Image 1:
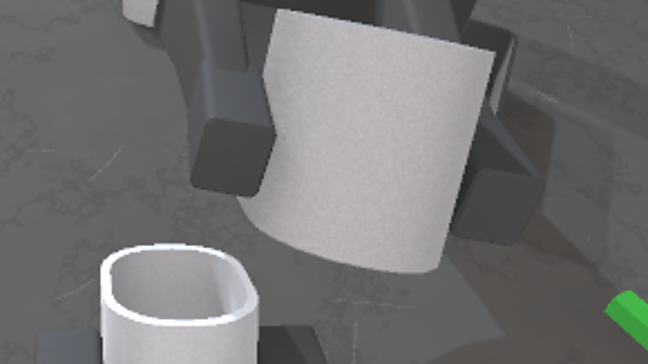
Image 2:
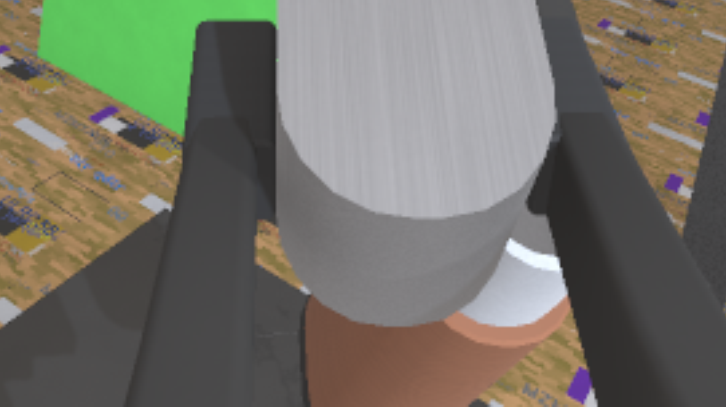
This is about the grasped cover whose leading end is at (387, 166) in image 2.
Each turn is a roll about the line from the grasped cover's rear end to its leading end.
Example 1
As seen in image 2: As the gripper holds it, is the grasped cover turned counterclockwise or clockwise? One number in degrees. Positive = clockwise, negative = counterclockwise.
0.0
